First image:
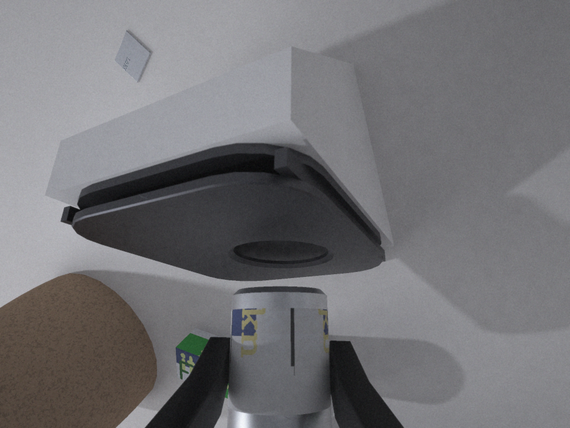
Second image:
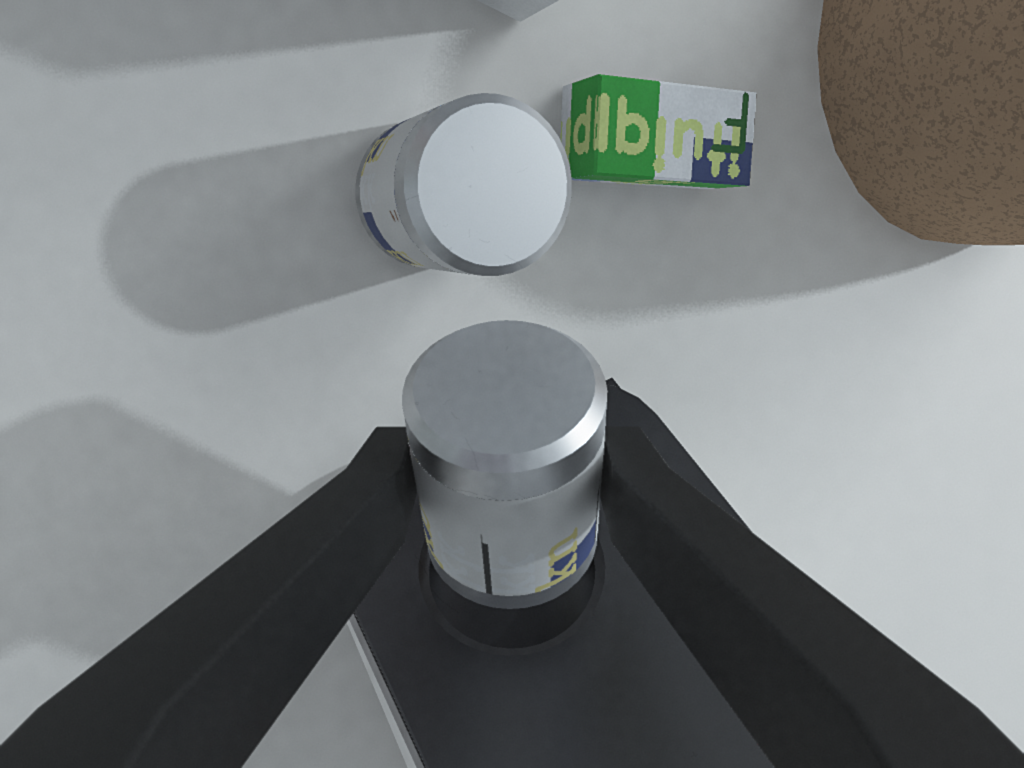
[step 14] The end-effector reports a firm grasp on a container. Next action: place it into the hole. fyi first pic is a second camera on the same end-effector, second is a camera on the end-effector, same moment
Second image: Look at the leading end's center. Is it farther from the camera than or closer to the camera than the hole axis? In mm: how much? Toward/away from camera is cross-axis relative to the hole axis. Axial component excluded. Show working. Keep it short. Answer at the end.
The second image: leading end at (512, 537), hole at (511, 564)
The first image: leading end at (279, 290), hole at (280, 256)
Let g be the gap along the axis, d the offset away from the second image's camera, and s the offset to the right in the second image
s ≈ 0.2 mm
In the second image it looks 5.3 mm out along the axis: 0.46 g + 0.89 d = 5.3
In the first image it looks 12.1 mm out along the axis: 0.97 g + 0.26 d = 12.1
Solving: g = 12.6 mm, d = -0.6 mm
=> 0.6 mm closer
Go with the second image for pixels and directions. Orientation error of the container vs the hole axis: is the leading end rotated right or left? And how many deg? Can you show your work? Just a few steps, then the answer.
Leading end at (512, 537)
30 mm back along its center line: (507, 441)
If it were straight, that would be at (510, 452)
The difference has a component of 3.3 px left
At about 5.78 px/mm, that's 3.3 / 5.78 = 0.6 mm
Its back end leans asin(0.6 / 30) = 1° that way, so its leading end points right
=> 1° right
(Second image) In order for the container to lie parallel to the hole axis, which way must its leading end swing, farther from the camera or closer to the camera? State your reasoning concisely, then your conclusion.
If it were straight, the container would be seen about 29° from end-on
It's seen about 33° from end-on
Its back end leans 33 - 29 = 4° farther from the camera, so its leading end points closer to the camera
=> Farther
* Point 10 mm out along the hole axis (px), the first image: (280, 283)
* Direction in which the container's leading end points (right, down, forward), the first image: [0.00, -0.95, 0.30]
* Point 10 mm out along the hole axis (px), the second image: (511, 541)
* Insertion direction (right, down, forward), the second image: [0.01, 0.63, 0.78]
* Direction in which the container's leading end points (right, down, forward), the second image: [0.03, 0.68, 0.73]
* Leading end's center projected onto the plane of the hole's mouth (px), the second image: (512, 567)
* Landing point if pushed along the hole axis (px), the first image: (280, 255)
